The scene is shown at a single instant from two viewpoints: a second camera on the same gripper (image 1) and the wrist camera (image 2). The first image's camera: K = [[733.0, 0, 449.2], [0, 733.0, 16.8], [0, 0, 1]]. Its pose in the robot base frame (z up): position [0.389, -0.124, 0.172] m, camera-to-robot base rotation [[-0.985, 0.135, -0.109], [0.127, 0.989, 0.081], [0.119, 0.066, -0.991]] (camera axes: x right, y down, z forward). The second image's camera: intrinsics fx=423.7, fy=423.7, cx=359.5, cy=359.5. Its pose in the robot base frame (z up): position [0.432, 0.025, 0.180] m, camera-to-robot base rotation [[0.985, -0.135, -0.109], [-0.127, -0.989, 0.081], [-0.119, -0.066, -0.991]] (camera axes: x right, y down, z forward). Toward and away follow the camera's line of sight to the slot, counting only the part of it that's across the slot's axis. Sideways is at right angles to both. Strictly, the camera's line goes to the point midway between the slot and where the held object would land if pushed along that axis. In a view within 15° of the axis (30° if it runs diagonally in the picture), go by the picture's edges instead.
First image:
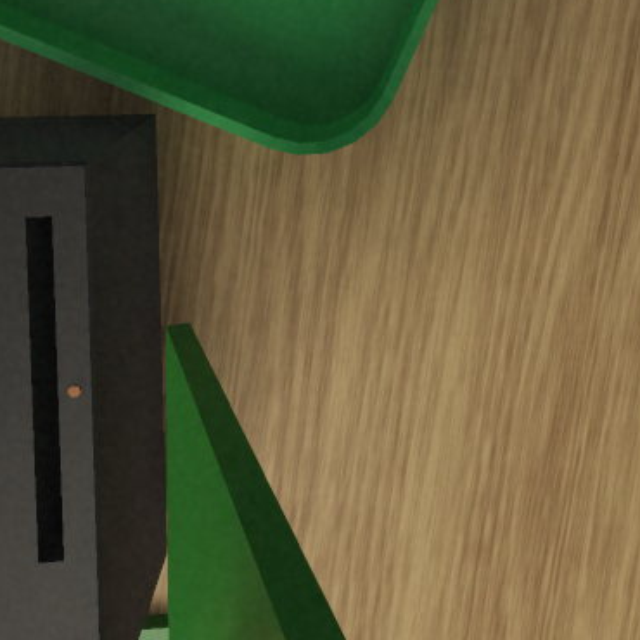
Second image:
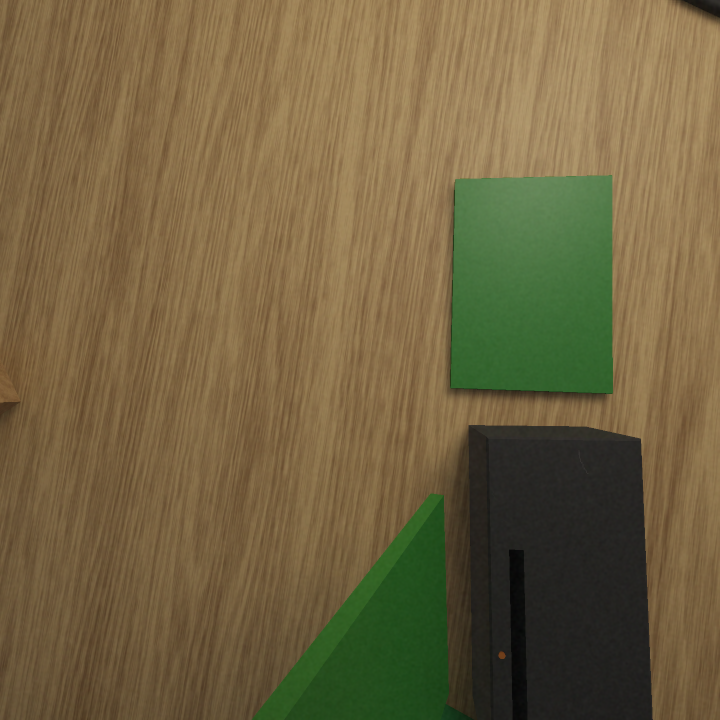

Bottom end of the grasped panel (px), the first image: [179, 509]
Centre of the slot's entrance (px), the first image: [45, 392]
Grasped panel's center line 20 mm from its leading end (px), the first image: [195, 577]
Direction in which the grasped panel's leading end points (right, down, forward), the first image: [-0.45, 0.10, 0.89]
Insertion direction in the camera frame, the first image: [-0.12, -0.07, 0.99]
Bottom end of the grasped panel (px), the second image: [440, 594]
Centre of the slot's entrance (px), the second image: [518, 656]
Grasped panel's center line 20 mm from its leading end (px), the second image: [418, 640]
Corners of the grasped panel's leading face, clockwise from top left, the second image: [430, 492], [443, 494], [449, 693], [436, 688]
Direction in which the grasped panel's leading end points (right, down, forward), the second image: [0.45, -0.10, 0.89]
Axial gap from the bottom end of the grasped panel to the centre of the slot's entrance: 6 mm
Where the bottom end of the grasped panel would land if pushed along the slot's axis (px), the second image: [438, 585]
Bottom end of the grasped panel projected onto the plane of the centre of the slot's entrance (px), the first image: [187, 486]
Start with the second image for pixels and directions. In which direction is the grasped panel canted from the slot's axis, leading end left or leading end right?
Right
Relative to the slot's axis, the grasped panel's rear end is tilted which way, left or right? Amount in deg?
Left, 22°
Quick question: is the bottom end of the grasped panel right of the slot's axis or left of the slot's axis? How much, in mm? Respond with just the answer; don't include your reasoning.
Left, 17 mm
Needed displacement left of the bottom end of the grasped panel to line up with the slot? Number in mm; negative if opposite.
-17
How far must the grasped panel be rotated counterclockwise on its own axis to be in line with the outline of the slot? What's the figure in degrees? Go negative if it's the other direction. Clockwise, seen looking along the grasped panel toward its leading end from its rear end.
0
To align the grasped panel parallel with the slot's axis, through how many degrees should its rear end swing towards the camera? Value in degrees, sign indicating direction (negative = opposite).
4
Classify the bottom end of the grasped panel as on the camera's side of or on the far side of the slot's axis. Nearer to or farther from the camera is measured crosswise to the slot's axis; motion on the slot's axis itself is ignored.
Camera's side
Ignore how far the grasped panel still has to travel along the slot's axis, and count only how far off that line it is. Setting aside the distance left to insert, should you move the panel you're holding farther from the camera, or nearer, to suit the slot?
Farther
